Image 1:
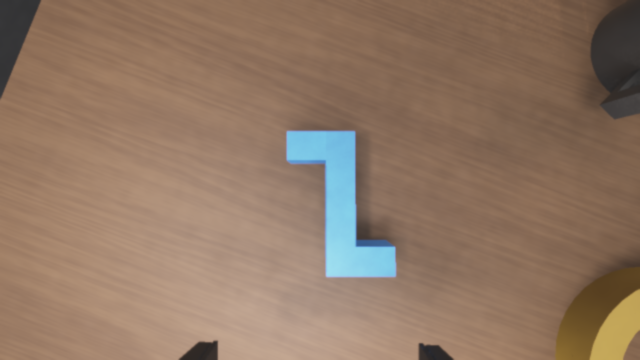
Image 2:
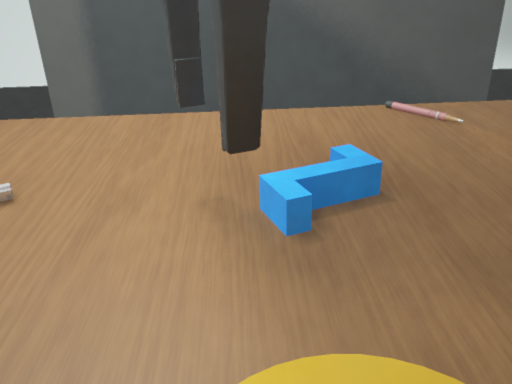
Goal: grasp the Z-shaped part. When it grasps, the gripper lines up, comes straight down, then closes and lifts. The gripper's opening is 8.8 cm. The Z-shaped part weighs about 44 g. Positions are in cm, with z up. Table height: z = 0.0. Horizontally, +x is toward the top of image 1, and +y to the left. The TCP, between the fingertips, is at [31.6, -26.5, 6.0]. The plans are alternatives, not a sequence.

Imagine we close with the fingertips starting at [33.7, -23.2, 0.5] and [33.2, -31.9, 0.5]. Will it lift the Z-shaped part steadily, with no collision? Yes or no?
No

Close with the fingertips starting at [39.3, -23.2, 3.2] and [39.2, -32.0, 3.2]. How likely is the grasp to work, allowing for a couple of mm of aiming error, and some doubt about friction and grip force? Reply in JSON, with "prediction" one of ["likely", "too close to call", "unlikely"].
{"prediction": "unlikely"}

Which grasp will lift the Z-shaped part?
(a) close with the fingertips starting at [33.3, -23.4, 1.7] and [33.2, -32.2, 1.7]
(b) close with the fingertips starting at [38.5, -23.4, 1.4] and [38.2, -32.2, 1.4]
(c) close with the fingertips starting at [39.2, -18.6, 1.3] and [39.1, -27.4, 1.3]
(b)

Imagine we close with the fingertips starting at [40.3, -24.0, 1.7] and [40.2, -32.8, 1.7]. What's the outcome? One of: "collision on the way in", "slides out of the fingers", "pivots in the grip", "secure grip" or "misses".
secure grip

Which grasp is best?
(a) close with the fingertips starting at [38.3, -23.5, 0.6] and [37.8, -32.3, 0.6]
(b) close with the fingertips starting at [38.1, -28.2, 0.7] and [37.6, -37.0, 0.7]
(a)
